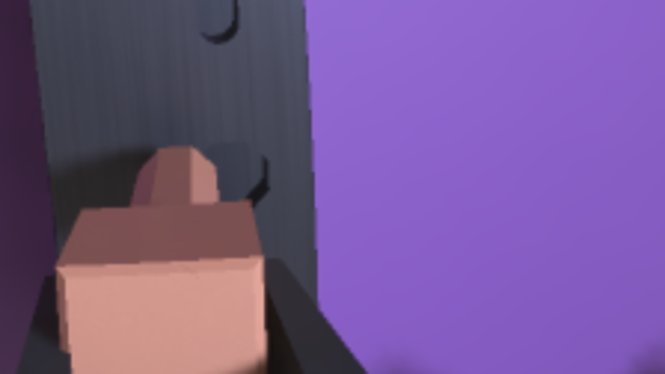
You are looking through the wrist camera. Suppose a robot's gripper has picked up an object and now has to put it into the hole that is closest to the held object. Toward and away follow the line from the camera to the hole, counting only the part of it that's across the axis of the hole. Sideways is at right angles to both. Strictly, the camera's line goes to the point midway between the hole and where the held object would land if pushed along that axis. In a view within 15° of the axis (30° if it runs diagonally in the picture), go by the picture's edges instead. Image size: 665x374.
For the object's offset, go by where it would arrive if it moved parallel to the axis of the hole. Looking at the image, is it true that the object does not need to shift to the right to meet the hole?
No
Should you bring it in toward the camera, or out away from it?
Out away from it
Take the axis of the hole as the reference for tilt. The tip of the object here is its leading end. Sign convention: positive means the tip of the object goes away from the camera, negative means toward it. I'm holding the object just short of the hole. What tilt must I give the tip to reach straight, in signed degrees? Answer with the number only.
-10
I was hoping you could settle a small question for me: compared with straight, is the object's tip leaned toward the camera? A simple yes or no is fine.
No
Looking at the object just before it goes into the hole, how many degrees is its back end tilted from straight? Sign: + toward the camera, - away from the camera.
+10°
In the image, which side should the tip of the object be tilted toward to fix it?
Left
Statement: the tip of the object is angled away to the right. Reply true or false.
true
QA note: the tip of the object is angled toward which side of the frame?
Right
